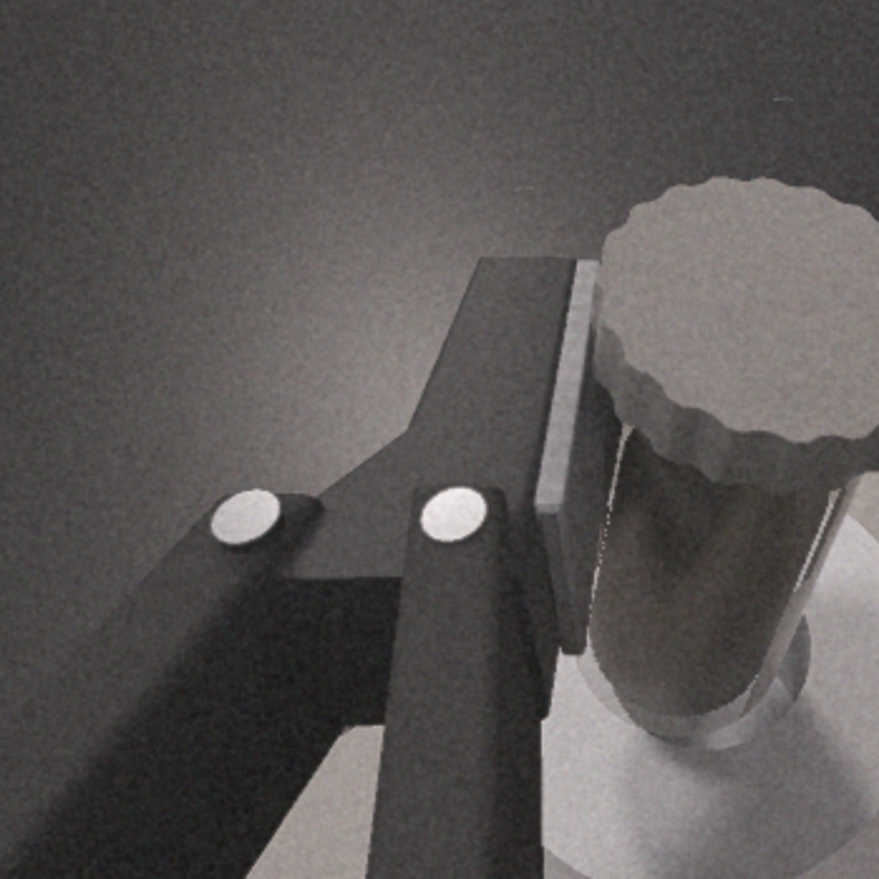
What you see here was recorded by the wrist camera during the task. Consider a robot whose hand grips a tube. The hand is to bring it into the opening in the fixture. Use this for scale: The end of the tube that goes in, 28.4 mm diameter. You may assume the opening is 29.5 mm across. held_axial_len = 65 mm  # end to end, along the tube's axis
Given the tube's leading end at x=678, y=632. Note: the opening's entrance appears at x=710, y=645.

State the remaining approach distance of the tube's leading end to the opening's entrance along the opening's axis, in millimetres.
11.3 mm
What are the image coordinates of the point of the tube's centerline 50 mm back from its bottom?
x=751, y=391
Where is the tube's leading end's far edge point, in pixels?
x=677, y=548
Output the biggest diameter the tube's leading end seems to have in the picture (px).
189 px
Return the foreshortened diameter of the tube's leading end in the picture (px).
178 px
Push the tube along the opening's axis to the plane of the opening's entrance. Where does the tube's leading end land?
x=680, y=673
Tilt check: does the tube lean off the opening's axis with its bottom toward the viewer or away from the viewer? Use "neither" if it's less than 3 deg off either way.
neither
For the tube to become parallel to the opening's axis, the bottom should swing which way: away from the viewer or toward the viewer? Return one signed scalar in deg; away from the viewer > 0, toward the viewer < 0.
-1
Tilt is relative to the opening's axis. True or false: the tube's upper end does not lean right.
false
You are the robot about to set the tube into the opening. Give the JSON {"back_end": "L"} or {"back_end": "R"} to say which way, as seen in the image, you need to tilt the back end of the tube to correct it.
{"back_end": "L"}
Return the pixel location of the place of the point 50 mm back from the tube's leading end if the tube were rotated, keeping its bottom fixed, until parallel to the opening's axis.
x=668, y=383
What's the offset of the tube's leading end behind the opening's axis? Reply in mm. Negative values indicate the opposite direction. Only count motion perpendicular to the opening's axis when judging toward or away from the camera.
-3.9
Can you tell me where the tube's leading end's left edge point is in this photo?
x=582, y=630
